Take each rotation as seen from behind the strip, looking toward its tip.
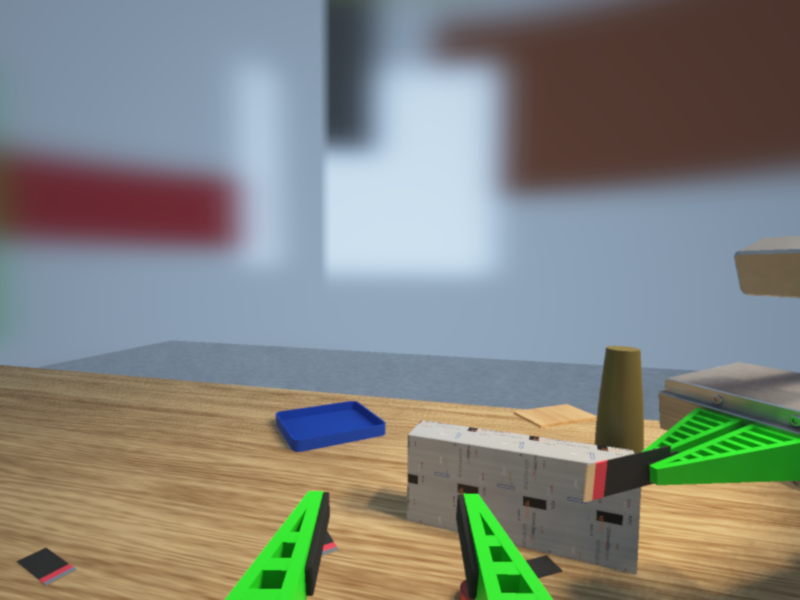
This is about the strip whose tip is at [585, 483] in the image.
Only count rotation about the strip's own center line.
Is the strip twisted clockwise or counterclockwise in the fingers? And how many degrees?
8 deg counterclockwise
